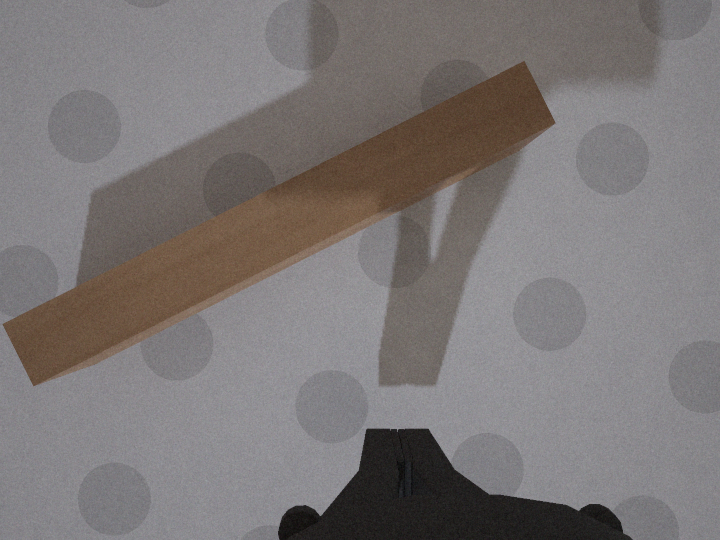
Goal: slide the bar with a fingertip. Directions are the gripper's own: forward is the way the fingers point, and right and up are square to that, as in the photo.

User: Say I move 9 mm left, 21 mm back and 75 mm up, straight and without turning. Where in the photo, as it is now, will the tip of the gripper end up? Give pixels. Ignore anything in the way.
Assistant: (363, 154)

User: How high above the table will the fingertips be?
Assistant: 33 mm

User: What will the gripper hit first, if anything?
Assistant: Nothing

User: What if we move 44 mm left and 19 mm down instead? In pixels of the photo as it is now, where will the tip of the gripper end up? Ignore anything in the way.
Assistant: (240, 516)
